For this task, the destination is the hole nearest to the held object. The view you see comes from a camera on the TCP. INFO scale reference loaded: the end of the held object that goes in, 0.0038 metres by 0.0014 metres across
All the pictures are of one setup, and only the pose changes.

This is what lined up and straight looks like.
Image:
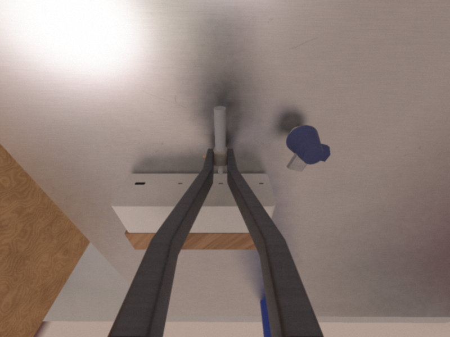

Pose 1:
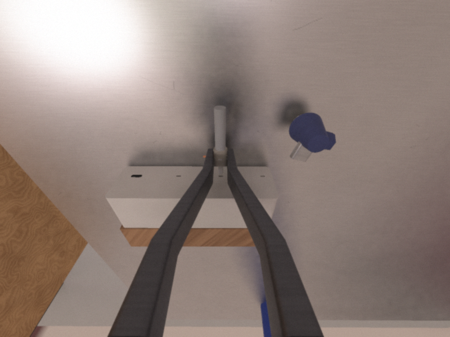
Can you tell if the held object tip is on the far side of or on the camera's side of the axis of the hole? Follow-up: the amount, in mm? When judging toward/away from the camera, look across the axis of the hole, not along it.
0.0 mm
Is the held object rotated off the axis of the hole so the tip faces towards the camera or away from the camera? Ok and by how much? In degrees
0°
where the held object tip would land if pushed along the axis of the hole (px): (220, 176)
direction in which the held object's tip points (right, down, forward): [0.00, 0.79, 0.61]

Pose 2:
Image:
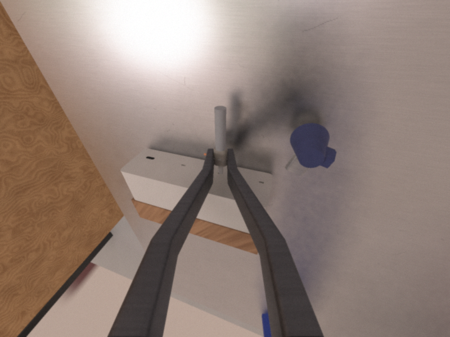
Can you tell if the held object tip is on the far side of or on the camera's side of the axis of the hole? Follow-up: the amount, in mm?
3.8 mm to the camera's side
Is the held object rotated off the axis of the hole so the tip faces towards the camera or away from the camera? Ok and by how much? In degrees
0°
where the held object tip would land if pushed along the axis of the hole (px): (220, 176)
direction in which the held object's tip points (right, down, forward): [-0.01, 0.78, 0.62]

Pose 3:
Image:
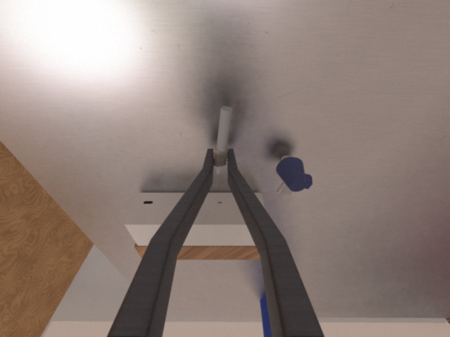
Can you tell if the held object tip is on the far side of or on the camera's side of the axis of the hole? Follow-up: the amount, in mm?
2.2 mm to the camera's side
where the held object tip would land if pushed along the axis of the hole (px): (219, 204)
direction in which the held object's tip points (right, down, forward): [-0.11, 0.78, 0.62]

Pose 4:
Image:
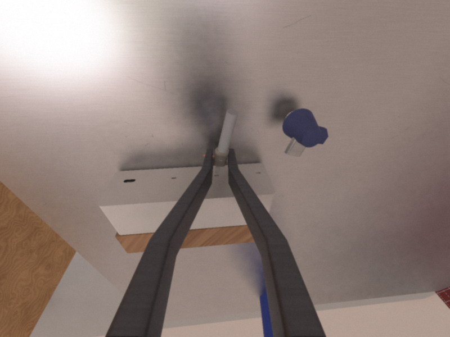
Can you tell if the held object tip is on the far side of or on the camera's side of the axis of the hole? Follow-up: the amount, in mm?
1.5 mm to the far side
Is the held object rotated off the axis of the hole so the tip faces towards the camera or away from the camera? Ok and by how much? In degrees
5° away
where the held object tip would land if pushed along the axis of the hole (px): (216, 174)
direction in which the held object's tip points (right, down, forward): [-0.20, 0.71, 0.67]

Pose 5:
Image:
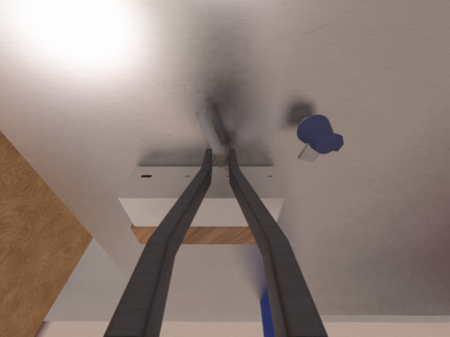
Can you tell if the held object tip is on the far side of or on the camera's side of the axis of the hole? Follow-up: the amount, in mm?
1.9 mm to the camera's side
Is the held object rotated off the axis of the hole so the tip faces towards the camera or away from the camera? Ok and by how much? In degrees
1° away
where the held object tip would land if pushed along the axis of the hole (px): (228, 177)
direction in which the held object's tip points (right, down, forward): [0.33, 0.73, 0.60]

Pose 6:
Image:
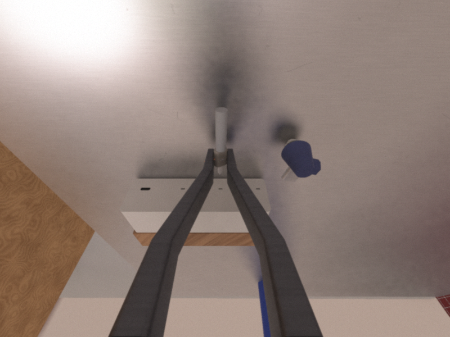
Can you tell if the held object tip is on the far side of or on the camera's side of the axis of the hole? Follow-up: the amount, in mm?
2.4 mm to the camera's side
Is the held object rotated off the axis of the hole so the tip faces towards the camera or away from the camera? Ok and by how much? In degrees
2° towards
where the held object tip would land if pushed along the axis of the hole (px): (220, 191)
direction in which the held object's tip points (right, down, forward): [-0.03, 0.75, 0.66]

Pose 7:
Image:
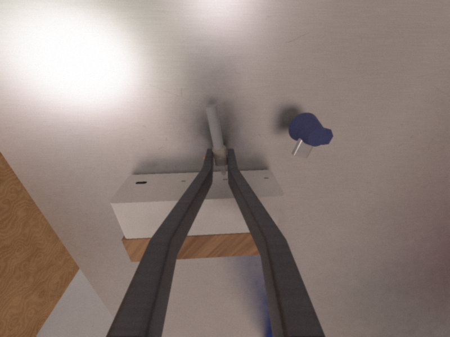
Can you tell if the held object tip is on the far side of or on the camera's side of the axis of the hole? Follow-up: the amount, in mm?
2.7 mm to the camera's side
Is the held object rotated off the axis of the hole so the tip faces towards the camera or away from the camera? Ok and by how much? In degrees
2° away
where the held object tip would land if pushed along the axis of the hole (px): (224, 181)
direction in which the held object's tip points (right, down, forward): [0.15, 0.84, 0.52]
